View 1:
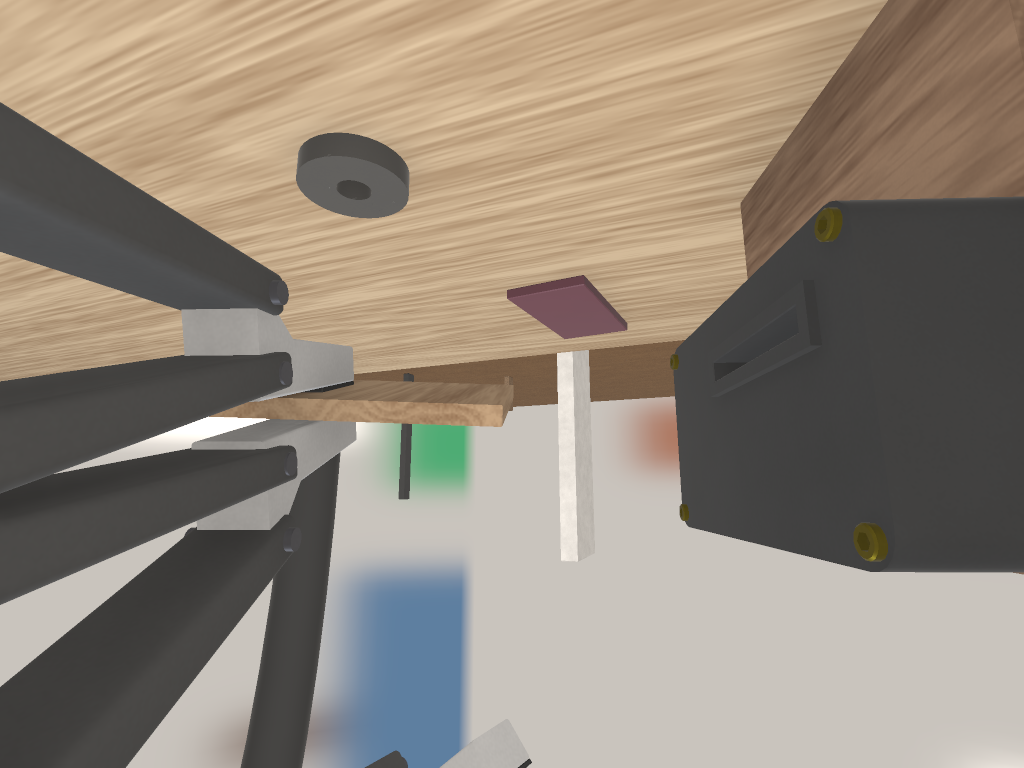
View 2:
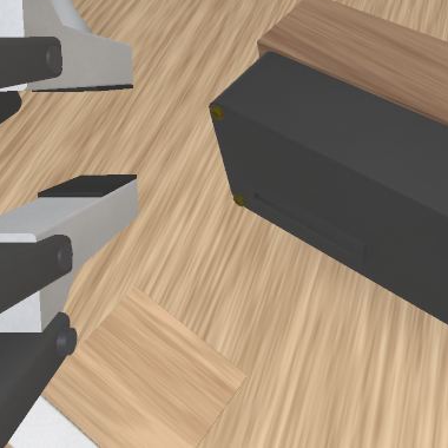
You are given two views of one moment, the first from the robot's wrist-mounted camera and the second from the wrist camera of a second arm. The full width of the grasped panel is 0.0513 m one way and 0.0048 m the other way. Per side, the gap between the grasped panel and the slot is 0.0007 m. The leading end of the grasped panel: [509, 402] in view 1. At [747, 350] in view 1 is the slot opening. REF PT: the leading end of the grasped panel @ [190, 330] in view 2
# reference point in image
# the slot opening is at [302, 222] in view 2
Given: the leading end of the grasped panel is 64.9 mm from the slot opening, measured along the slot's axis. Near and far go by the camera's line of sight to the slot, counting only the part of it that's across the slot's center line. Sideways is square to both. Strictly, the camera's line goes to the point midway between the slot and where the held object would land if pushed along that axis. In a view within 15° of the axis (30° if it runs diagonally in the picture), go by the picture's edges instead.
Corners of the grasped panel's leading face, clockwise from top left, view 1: [513, 384], [513, 399], [502, 427], [502, 405]
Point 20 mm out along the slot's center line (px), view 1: [673, 351]
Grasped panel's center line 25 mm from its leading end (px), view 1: [416, 399]
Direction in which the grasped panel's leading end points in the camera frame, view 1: [1.00, 0.03, -0.04]
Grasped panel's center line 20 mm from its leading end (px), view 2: [150, 380]
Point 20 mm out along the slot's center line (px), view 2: [274, 257]
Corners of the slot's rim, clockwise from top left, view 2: [253, 192], [354, 248], [354, 256], [255, 200]
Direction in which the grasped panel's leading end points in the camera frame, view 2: [0.56, -0.66, 0.50]
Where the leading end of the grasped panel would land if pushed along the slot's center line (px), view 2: [296, 202]
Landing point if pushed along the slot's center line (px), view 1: [755, 400]

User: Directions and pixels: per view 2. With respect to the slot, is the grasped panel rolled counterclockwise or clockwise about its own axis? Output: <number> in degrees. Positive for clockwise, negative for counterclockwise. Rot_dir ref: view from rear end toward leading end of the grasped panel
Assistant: 16.4

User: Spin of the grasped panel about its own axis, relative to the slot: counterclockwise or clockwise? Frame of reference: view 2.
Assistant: Clockwise

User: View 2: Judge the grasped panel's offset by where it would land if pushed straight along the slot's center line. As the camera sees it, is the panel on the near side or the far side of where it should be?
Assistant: the near side

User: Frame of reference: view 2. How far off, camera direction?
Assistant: 12.0 mm too close to the camera.

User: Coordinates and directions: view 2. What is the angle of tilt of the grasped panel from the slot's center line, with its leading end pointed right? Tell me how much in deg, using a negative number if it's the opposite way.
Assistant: -0.9

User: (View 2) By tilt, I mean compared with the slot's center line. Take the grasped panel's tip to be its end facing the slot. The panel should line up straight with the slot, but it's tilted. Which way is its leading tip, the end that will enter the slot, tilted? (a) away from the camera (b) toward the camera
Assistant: b

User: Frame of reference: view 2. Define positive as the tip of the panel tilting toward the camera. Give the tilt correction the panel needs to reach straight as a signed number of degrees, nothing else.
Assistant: -2.2

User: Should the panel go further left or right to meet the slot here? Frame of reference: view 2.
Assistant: right
